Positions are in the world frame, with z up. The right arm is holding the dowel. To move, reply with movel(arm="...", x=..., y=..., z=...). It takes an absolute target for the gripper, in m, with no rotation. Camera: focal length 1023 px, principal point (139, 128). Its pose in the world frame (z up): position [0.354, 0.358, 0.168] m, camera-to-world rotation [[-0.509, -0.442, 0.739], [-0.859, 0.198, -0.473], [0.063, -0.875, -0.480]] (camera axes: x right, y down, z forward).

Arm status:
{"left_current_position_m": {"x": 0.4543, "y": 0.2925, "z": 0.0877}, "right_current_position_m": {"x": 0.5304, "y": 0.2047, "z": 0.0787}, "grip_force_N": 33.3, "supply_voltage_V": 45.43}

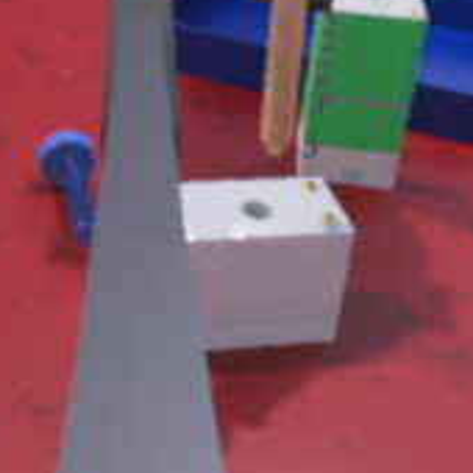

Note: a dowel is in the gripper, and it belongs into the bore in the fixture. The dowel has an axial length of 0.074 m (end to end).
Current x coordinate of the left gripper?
0.4543 m
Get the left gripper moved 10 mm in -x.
movel(arm="left", x=0.4443, y=0.2925, z=0.0877)
